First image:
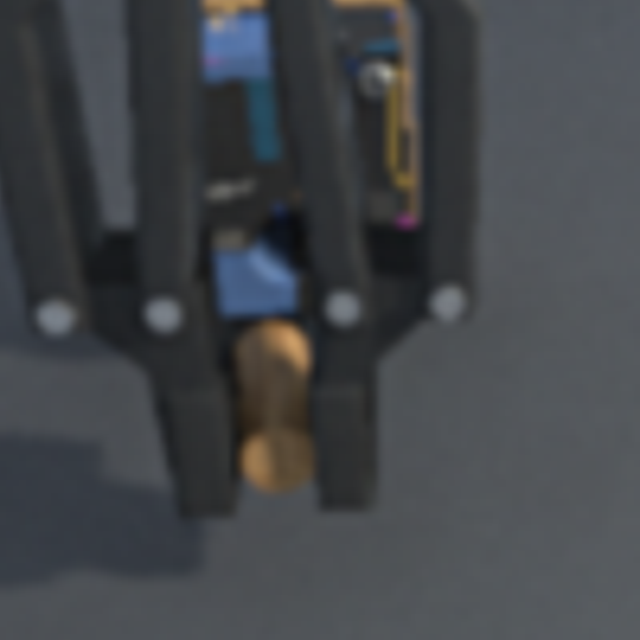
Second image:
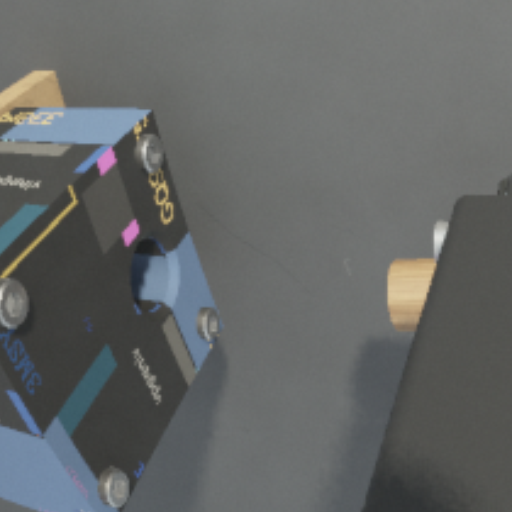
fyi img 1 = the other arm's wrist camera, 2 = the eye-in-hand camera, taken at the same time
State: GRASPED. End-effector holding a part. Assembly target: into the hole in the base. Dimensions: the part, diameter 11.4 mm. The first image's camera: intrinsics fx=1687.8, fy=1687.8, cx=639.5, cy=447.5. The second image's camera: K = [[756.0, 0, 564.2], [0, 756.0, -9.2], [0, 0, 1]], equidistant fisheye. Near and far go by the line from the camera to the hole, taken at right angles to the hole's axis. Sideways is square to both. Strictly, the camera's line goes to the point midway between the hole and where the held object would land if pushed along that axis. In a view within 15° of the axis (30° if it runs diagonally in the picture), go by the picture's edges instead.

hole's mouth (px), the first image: (288, 246)
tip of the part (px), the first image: (271, 352)
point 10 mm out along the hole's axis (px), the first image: (288, 267)
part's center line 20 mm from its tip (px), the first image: (276, 406)
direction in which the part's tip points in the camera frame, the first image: [-0.22, -0.49, 0.85]
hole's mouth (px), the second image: (156, 275)
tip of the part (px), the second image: (398, 295)
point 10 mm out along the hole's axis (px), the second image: (206, 280)
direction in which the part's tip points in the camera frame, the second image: [-0.99, 0.11, 0.05]
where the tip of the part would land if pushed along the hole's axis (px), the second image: (165, 280)
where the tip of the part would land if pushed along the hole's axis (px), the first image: (277, 256)

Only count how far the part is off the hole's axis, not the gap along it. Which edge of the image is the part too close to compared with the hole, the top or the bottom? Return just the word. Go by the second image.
bottom

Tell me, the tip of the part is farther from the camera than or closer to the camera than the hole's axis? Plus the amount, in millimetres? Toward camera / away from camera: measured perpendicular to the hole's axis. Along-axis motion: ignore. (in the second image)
3 mm farther

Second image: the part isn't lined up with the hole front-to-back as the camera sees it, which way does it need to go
forward, toward the camera

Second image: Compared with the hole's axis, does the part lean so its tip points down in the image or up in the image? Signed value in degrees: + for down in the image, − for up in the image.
2.6
